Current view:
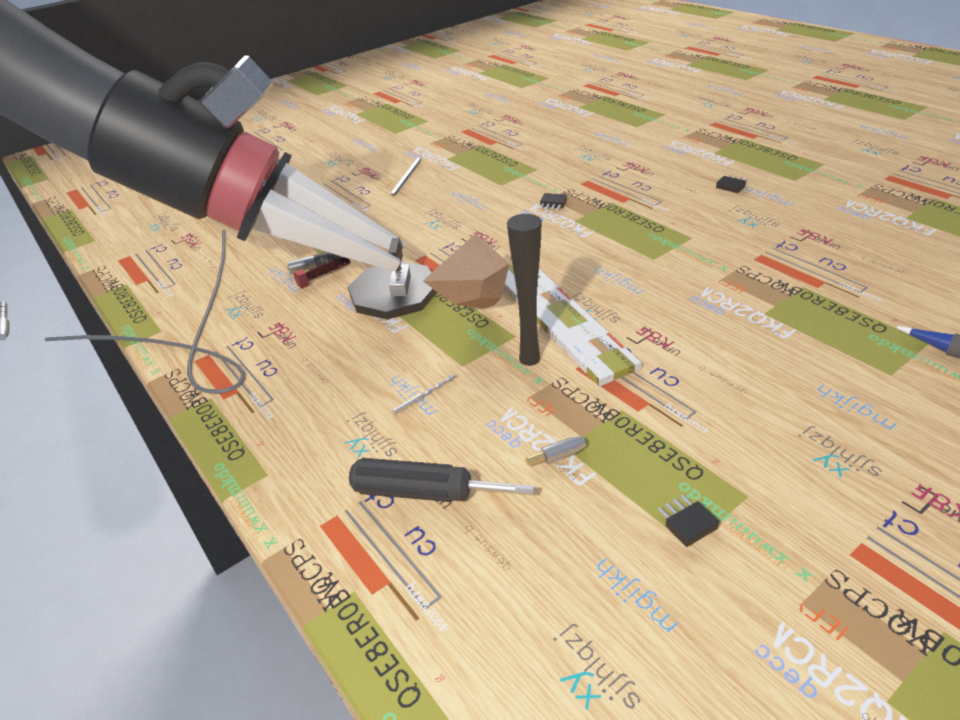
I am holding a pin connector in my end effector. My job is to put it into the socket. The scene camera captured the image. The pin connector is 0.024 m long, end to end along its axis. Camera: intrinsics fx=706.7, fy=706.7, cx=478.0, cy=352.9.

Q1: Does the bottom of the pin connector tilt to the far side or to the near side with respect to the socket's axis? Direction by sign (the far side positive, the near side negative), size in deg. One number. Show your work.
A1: If it were straight, the pin connector would be seen about 58° from end-on
It's seen about 58° from end-on
Its rear end leans 58 - 58 = 0°
Answer: 0
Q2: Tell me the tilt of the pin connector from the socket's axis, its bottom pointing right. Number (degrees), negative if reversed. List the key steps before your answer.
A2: Bottom at [398, 272]
20 mm back along its center line: [394, 250]
If it were straight, that would be at [394, 250]
The difference has a component of 0.0 px right
At about 1.35 px/mm, that's 0.0 / 1.35 = 0.0 mm
Its rear end leans asin(0.0 / 20) = 0° that way
Answer: 0
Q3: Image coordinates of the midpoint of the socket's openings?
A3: [399, 274]
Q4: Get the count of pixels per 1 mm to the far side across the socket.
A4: 0.7
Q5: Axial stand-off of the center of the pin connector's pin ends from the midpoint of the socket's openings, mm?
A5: 1.5 mm
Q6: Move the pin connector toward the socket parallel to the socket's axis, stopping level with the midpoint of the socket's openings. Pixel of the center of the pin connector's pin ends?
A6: [399, 274]
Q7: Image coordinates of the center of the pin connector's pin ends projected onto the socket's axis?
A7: [398, 272]
